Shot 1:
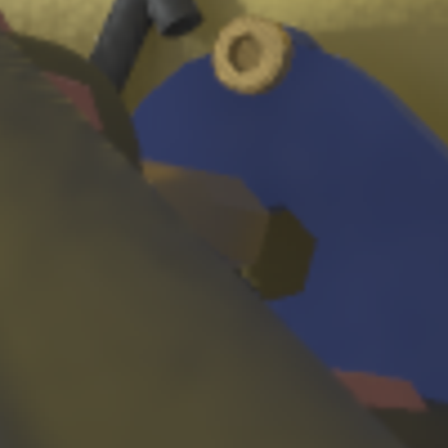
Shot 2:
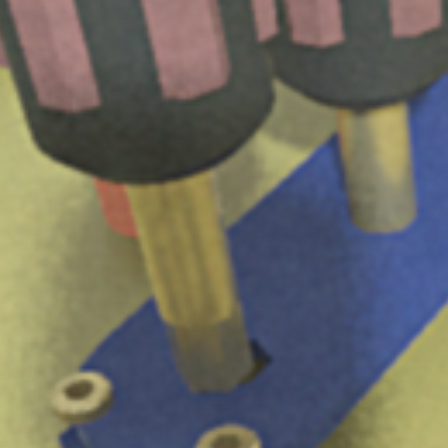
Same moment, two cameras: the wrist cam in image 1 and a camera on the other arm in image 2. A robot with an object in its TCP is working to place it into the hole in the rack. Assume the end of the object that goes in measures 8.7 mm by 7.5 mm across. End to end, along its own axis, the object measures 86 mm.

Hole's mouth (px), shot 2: (233, 362)
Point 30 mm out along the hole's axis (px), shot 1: (75, 222)
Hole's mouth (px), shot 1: (268, 254)
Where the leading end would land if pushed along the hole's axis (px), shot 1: (236, 228)
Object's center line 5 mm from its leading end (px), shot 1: (198, 222)
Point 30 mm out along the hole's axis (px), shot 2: (180, 129)
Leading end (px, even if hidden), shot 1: (228, 227)
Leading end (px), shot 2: (216, 373)
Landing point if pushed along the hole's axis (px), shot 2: (218, 382)
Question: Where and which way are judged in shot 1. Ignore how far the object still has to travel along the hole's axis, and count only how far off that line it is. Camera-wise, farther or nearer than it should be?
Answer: Farther
